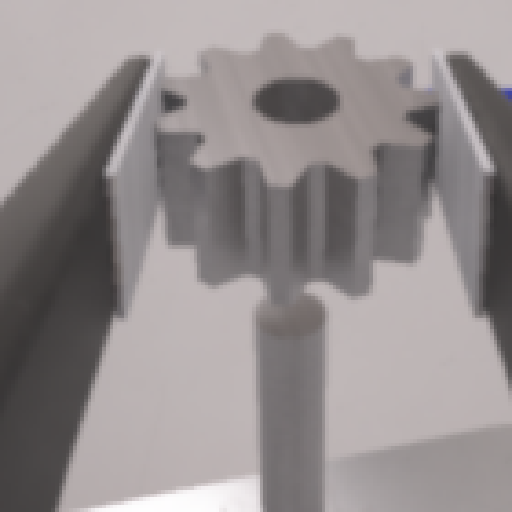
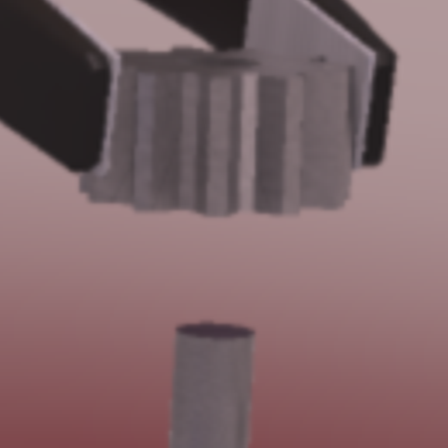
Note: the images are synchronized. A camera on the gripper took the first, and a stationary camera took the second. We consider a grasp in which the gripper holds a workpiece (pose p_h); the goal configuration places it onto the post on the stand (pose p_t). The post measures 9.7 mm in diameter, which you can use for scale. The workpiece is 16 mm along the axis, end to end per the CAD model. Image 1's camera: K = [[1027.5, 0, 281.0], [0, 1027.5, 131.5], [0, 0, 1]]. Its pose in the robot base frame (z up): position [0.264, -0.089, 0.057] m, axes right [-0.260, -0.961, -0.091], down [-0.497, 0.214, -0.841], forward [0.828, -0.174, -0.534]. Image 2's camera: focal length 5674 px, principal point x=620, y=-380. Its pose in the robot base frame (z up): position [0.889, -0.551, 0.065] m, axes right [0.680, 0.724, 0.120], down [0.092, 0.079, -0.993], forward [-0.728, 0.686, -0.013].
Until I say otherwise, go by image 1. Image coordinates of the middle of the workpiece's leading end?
x=296, y=214
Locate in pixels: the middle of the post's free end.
x=290, y=313
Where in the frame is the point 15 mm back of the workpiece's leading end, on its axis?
x=296, y=111
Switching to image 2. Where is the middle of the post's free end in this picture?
x=215, y=330
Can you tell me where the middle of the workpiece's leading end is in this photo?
x=215, y=197
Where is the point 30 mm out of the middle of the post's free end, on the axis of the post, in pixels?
x=229, y=85
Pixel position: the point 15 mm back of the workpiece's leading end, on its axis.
x=219, y=74
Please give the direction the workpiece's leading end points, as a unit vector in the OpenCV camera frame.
[-0.04, 1.00, 0.03]
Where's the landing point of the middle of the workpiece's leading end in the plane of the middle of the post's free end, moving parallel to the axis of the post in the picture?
x=207, y=330
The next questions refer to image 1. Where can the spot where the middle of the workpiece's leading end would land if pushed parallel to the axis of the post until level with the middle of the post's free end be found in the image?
x=297, y=315
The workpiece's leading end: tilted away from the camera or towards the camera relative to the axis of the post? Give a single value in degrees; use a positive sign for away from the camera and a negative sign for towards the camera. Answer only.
2.4
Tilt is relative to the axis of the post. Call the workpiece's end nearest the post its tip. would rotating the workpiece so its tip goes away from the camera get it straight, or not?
no
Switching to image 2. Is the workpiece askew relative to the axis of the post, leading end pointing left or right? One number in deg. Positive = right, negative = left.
1.3
